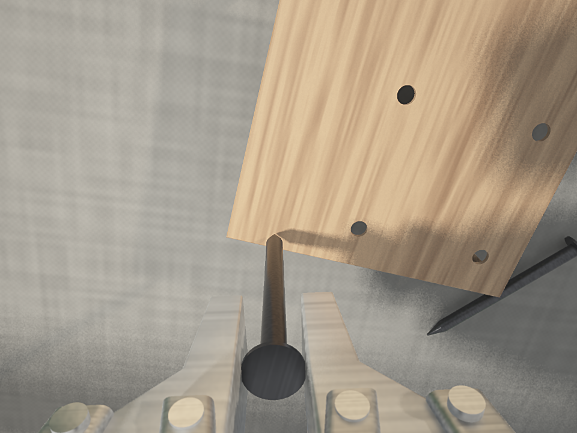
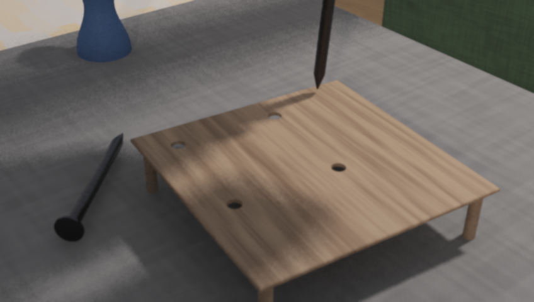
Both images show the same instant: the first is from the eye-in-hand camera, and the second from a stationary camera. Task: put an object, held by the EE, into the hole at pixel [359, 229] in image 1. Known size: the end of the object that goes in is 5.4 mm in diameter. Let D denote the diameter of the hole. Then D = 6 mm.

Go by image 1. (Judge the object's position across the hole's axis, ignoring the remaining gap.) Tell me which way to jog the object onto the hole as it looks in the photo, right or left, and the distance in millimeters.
Right, 29.1 millimeters
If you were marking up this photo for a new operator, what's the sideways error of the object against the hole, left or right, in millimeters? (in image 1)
Left, 29.1 mm
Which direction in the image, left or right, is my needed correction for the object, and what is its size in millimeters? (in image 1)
Right, 29.1 mm
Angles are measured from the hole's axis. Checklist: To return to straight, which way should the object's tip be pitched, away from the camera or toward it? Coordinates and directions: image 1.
The tip should be pitched 4.6° toward the camera.
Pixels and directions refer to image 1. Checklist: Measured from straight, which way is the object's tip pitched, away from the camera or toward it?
The tip is pitched 4.6° away from the camera.
